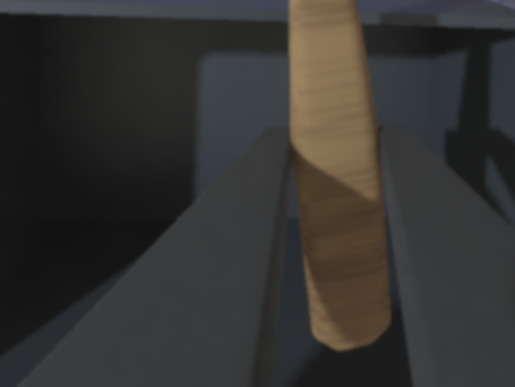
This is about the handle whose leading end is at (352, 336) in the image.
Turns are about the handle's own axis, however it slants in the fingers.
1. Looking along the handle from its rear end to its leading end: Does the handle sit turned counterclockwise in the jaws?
Yes
